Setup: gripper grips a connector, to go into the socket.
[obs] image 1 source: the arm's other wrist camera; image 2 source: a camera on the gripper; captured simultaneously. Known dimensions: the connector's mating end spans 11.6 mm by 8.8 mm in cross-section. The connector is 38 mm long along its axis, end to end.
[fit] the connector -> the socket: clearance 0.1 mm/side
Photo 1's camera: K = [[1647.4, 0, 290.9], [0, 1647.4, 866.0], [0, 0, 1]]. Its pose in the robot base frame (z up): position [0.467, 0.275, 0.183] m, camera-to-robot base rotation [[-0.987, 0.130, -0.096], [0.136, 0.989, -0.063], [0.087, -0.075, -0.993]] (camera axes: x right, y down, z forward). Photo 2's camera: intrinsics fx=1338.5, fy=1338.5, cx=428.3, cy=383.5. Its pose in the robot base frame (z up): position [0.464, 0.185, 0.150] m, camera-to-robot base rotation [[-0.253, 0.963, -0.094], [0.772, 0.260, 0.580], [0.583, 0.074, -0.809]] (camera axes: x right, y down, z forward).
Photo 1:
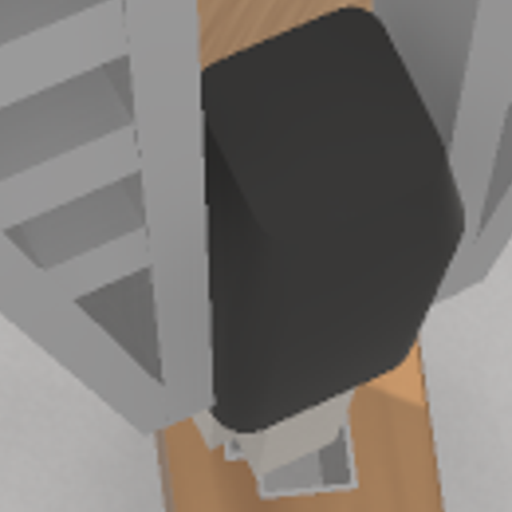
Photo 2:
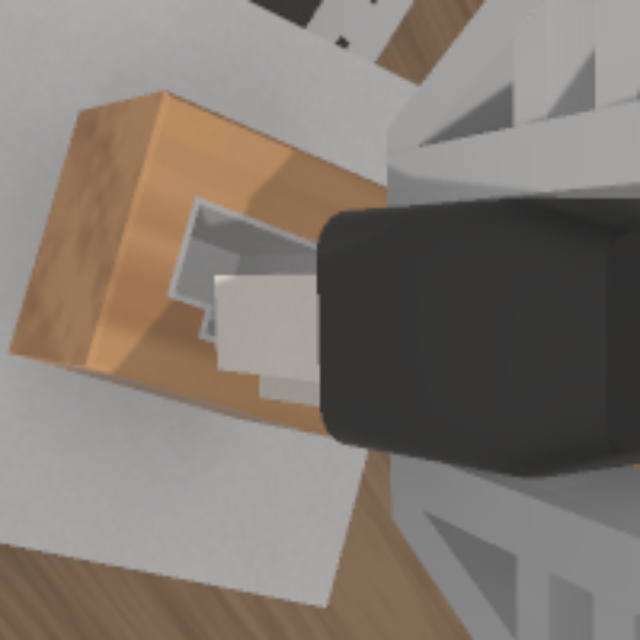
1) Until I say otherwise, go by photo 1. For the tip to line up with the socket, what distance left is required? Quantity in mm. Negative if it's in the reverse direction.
-3.2
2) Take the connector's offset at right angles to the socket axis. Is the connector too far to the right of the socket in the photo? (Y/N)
N
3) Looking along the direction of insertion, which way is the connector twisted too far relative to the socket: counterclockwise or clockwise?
counterclockwise
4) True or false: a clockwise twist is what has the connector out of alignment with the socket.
False
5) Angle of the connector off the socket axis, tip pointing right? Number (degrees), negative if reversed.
-1
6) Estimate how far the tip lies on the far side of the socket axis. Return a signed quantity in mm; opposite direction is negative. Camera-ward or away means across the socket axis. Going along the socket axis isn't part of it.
-1.3
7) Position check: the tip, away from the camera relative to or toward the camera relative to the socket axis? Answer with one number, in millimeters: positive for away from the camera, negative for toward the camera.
-1.3
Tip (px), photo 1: [260, 390]
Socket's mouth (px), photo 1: [297, 414]
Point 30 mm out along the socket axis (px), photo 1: [343, 240]
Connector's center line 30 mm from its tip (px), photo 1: [303, 200]
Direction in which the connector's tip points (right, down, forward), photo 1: [-0.10, 0.07, 0.99]
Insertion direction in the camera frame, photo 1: [-0.09, 0.08, 0.99]
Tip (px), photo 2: [286, 319]
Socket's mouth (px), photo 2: [254, 272]
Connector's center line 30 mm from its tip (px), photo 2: [565, 333]
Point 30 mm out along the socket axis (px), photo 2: [499, 276]
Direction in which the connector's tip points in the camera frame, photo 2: [-0.59, -0.07, 0.80]
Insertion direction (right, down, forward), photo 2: [-0.58, -0.07, 0.81]
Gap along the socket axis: 6.4 mm
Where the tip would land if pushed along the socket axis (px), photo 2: [244, 316]
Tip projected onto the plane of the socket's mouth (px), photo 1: [254, 420]
